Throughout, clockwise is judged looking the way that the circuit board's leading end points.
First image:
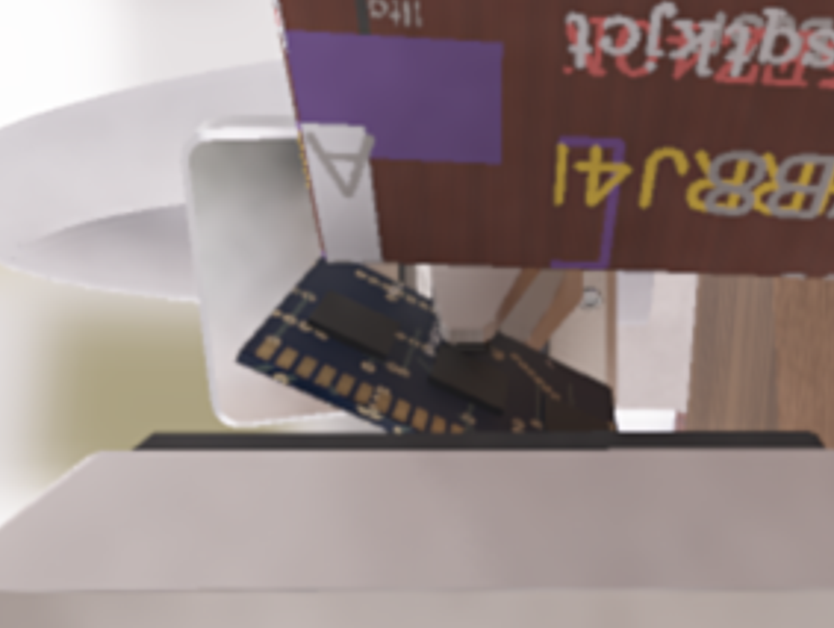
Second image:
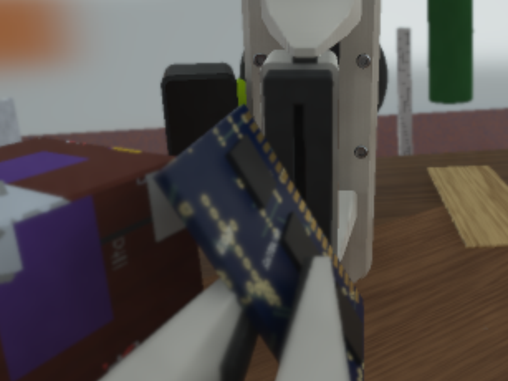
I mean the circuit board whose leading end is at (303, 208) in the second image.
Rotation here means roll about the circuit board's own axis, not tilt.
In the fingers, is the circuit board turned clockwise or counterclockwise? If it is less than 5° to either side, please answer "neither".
Counterclockwise

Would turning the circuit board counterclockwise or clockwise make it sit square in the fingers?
Clockwise
